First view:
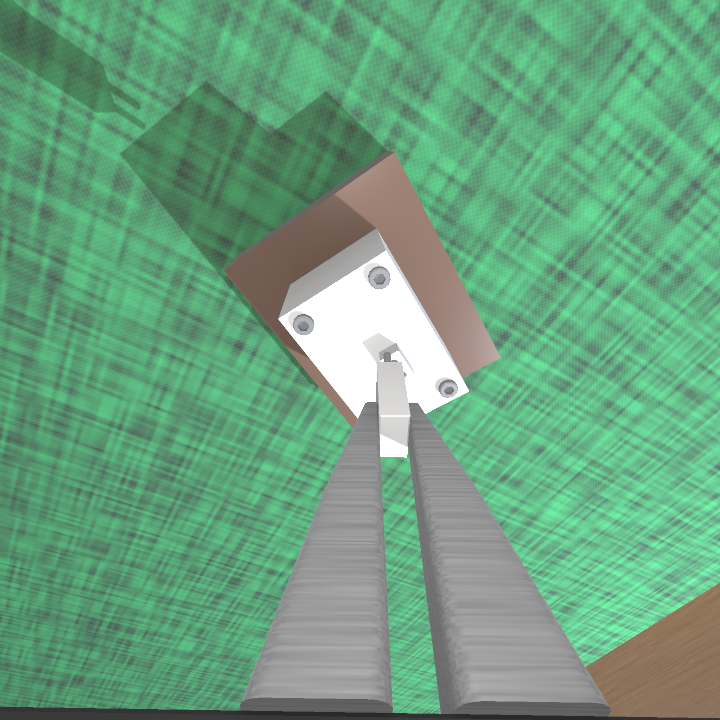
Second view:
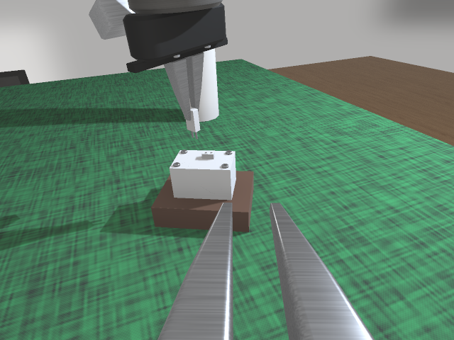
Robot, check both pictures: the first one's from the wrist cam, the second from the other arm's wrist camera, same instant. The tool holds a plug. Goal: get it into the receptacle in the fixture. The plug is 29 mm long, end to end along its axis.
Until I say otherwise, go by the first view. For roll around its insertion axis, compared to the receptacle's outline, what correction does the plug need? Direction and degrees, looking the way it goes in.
Counterclockwise 32°
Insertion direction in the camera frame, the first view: [-0.04, -0.48, 0.87]
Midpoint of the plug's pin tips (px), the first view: (386, 363)
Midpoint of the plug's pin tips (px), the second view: (194, 138)

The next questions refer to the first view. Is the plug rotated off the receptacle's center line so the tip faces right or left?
Right

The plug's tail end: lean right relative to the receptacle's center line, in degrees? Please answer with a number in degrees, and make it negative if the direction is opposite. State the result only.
-3
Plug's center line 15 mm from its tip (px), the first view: (389, 396)
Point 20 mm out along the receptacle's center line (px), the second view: (206, 133)

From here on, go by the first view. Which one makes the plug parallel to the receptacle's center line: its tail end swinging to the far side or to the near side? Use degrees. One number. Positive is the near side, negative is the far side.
1
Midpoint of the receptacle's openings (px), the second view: (208, 152)
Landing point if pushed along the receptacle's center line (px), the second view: (196, 151)
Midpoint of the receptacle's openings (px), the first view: (398, 369)
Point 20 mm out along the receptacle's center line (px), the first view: (407, 407)
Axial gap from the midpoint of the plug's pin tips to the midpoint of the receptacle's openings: 14.6 mm
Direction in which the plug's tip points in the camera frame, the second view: [0.06, 0.83, 0.55]

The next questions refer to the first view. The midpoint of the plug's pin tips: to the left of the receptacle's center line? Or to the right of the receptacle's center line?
Left
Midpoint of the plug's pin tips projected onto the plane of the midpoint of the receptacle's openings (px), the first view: (381, 339)

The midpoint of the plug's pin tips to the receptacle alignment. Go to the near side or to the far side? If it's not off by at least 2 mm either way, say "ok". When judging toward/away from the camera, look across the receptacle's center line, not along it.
Far side

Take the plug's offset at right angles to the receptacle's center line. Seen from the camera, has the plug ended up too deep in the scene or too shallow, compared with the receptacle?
Too shallow
